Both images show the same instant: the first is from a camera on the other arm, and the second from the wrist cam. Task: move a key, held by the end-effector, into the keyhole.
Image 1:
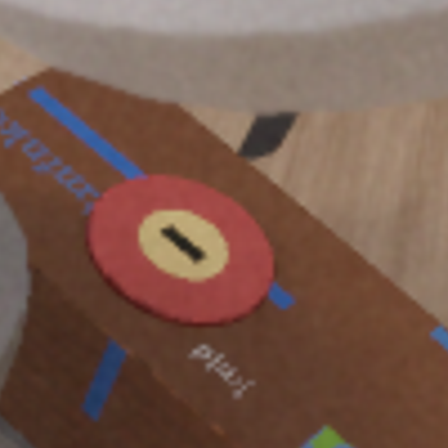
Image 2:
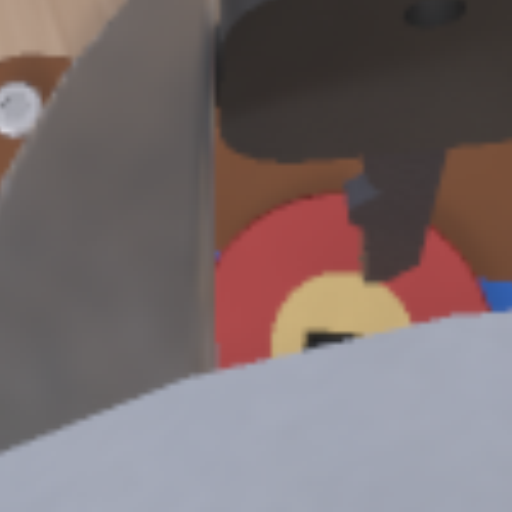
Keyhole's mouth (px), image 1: (183, 244)
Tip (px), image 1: (245, 154)
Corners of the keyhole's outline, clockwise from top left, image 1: (158, 232), (170, 224), (208, 256), (196, 264)
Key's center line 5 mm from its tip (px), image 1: (262, 124)
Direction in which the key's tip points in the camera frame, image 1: [-0.45, 0.59, 0.67]
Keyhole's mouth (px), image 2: (344, 348)
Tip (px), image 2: (373, 270)
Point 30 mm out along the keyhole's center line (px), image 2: (368, 282)
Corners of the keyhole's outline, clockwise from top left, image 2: (304, 329), (385, 337), (383, 368), (302, 360)
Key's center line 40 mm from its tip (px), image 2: (419, 43)
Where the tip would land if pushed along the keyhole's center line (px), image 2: (359, 307)
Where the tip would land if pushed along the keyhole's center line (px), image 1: (205, 238)
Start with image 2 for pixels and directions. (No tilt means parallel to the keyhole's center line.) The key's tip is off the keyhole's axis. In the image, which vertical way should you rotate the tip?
Up
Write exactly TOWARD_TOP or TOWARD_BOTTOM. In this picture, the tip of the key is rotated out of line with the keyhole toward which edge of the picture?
TOWARD_BOTTOM
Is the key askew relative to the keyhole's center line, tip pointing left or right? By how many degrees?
Left, 1°
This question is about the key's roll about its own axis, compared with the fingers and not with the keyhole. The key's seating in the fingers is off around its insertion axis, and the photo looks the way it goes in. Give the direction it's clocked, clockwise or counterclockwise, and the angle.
counterclockwise, 6°
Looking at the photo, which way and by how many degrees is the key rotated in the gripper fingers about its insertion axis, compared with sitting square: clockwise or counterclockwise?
counterclockwise, 6°
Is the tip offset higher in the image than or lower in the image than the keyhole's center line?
Higher
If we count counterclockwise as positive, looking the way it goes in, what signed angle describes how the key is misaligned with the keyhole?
12°
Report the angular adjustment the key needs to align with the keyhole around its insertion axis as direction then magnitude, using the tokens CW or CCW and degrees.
CW 12
